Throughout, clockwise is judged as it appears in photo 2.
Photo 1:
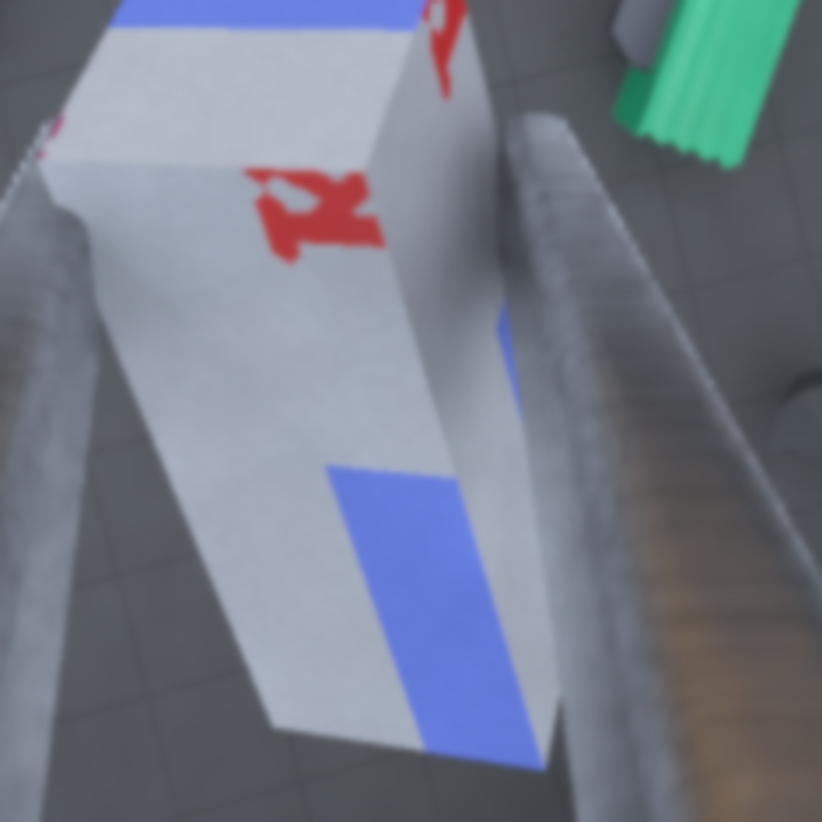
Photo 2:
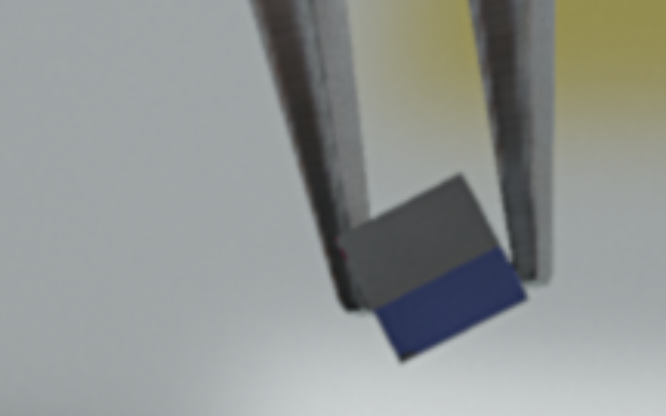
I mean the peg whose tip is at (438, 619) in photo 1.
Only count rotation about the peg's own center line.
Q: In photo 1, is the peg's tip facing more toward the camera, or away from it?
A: away
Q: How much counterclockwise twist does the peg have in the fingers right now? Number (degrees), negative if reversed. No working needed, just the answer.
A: 17
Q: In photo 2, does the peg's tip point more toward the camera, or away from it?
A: toward
